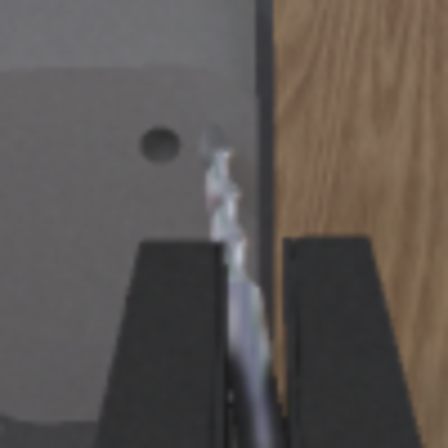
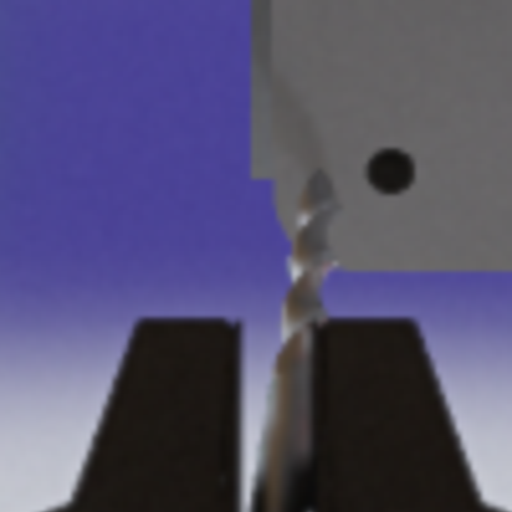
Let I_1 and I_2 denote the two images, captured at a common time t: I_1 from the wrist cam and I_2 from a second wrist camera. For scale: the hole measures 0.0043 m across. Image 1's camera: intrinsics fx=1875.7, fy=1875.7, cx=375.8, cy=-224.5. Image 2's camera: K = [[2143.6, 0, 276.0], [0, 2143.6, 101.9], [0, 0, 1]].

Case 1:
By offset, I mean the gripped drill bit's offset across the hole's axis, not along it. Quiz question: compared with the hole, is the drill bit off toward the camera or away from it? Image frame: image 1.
Toward it
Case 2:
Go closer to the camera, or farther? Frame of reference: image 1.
Farther.
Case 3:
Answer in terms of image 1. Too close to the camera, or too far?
Too close.
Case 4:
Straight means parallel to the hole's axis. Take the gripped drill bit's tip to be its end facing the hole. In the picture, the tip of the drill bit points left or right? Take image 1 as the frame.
left
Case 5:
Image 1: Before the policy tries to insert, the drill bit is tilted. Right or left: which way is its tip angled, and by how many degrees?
Left, 4 degrees
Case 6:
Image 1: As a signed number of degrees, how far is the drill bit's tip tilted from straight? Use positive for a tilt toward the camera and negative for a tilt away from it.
-5°
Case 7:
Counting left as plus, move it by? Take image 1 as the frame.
6 mm
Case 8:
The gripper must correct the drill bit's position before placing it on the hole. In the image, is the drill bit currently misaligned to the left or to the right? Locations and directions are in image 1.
To the right
